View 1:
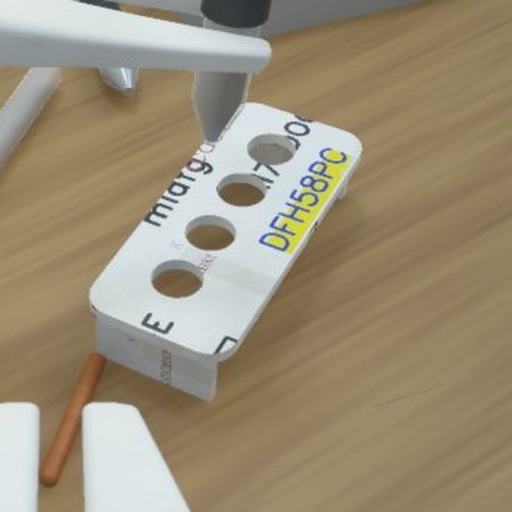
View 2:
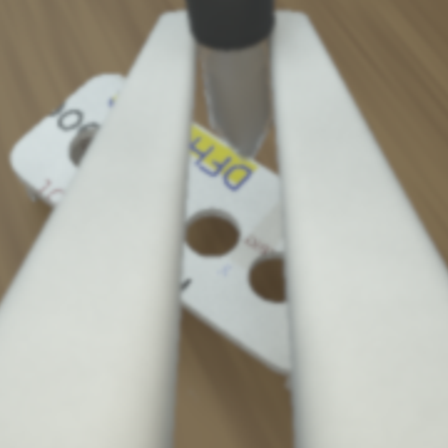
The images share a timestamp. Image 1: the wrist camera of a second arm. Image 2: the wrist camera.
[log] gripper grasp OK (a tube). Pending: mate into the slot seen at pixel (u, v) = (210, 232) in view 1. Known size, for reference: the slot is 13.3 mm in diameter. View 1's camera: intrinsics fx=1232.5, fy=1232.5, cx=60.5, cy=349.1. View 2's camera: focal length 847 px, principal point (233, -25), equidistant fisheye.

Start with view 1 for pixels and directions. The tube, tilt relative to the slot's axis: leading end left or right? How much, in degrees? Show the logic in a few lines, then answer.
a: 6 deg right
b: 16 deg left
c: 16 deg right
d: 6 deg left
Leading end at (210, 142)
30 mm back along its center line: (232, 24)
If it were straight, that would be at (216, 33)
The difference has a component of 14.7 px right
At about 4.71 px/mm, that's 14.7 / 4.71 = 3.1 mm
Its upper end leans asin(3.1 / 30) = 6° that way, so its leading end points left
Final answer: d

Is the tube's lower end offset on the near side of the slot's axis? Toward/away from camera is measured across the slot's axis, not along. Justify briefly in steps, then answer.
View 1: leading end at (210, 142), slot at (210, 232)
View 2: leading end at (246, 155), slot at (212, 232)
Let g be the gap along the axis, d the offset away from view 1's camera, and s the offset to the right in view 1
s ≈ -1.3 mm
In view 1 it looks 20.7 mm out along the axis: 0.72 g + 0.7 d = 20.7
In view 2 it looks 6.6 mm across the axis (right is positive): -0.97 d + 0.25 s = 6.6
Solving: g = 35.7 mm, d = -7.1 mm
Final answer: Yes

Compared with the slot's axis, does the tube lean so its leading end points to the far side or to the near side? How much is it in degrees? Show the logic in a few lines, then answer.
If it were straight, the tube would be seen about 50° from end-on
It's seen about 58° from end-on
Its upper end leans 58 - 50 = 8° to the far side, so its leading end points to the near side
Final answer: 8 deg to the near side
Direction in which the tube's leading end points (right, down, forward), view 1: [-0.07, 0.73, 0.68]
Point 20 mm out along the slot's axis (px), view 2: (212, 186)
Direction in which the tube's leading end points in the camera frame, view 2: [0.08, 0.81, 0.58]
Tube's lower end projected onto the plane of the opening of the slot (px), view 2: (241, 244)
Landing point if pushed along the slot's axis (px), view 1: (203, 252)
